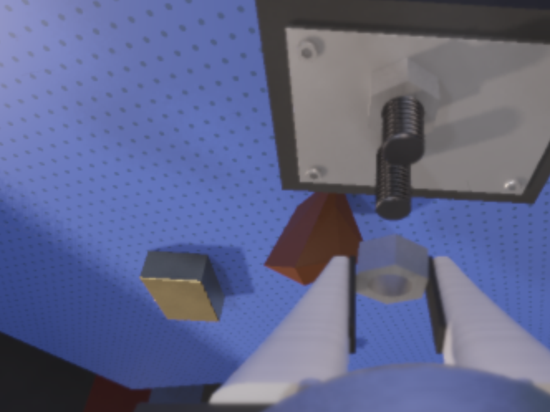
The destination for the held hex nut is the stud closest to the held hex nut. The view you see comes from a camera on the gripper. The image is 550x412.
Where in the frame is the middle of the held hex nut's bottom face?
(391, 255)
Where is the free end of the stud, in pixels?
(393, 210)
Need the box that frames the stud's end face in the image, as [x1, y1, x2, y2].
[375, 198, 411, 221]
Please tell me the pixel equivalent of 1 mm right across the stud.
3.2
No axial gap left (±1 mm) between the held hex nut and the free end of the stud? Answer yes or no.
no
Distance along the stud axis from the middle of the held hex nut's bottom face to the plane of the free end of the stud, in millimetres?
18.7 mm
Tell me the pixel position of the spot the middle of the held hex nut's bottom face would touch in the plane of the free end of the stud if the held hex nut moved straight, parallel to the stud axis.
(391, 205)
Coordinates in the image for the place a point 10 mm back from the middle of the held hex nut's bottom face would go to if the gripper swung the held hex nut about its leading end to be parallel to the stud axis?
(391, 285)
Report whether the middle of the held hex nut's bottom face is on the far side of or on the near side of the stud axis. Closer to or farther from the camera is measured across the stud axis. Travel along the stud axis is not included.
near side
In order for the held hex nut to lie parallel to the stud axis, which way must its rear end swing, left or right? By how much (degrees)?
right, 2°
